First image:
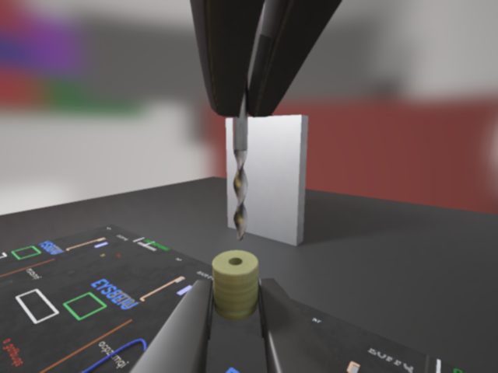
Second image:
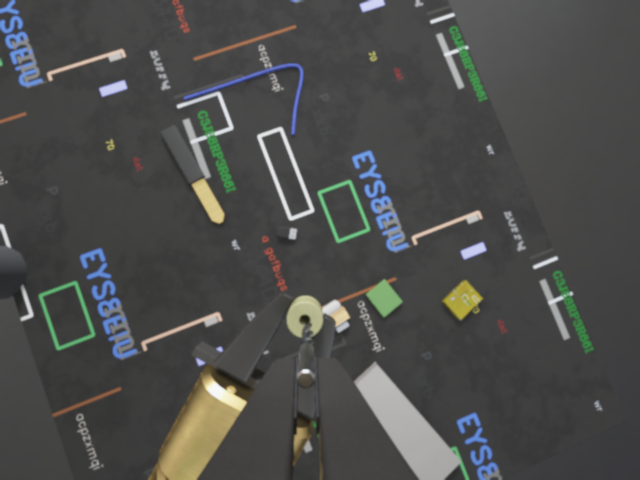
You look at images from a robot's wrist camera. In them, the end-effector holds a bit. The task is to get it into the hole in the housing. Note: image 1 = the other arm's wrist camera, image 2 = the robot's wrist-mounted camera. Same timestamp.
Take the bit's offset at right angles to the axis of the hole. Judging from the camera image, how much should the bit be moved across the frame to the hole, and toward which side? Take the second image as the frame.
2 mm toward the left

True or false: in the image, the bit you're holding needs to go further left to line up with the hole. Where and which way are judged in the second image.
True

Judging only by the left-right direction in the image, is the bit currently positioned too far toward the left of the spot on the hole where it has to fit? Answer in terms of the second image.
No

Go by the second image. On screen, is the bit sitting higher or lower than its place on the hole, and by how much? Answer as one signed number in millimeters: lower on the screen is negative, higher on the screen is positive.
-1 mm

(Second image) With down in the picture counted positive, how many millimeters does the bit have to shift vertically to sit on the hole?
-1 mm

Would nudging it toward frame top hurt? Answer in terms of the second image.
No
